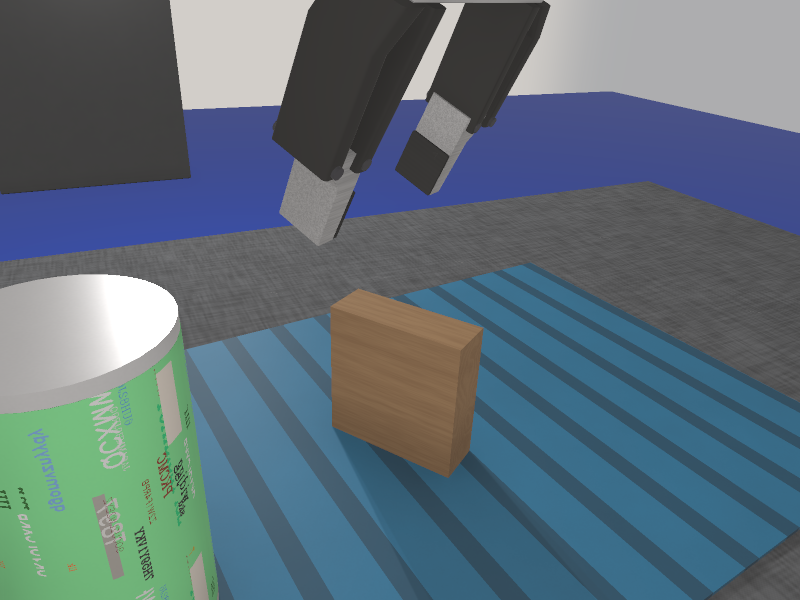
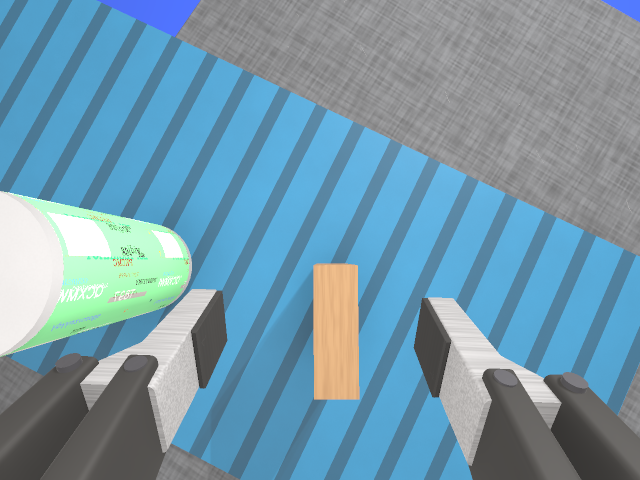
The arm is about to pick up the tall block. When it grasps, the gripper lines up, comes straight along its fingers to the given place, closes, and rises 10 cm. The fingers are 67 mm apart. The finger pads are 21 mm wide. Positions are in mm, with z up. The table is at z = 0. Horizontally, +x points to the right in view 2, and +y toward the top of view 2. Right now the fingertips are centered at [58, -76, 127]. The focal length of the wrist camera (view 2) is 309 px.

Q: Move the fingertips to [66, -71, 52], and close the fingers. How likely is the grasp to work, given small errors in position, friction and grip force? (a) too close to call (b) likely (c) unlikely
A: b

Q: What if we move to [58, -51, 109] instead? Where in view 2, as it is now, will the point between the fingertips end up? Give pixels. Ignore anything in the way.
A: [321, 249]

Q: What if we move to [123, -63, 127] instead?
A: [507, 280]
